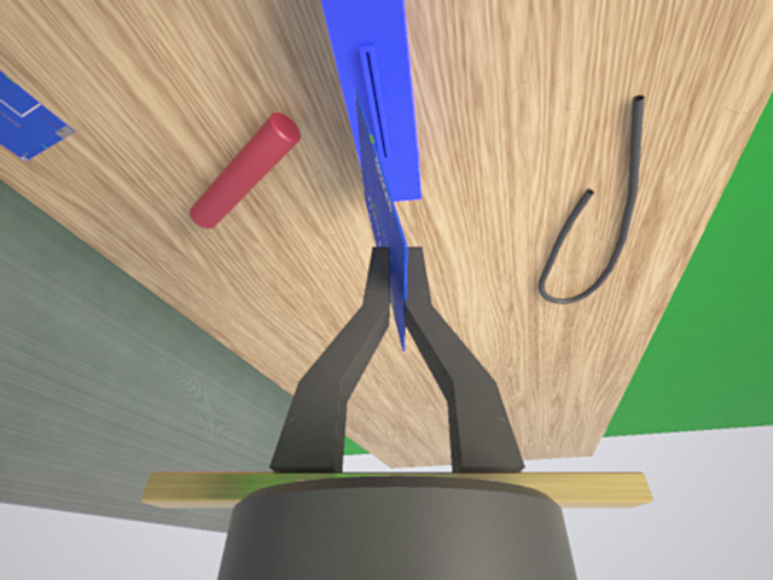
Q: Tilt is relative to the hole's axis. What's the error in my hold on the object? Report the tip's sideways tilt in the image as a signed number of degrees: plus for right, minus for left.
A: -11.9°

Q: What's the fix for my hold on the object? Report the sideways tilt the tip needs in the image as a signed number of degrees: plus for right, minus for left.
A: 11.9°

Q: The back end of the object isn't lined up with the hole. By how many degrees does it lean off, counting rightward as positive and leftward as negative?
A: +11.9°

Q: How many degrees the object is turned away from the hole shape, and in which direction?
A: 7.2° clockwise

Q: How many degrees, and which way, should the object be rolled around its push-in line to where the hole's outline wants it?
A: 7.2° counterclockwise.

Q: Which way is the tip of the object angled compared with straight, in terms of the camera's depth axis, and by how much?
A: Away from the camera, 3.4°

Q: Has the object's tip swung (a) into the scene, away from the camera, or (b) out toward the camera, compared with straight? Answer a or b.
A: a

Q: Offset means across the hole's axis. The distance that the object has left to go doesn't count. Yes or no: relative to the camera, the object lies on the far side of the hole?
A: No

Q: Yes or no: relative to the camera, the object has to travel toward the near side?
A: No

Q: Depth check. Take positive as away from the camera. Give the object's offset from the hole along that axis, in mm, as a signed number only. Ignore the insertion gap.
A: -1.1

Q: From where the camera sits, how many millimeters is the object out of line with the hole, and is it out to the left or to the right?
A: 6.2 mm, to the left

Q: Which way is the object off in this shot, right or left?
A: It's off to the left.

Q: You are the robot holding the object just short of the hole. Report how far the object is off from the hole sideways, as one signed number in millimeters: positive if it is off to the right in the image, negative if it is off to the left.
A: -6.2 mm
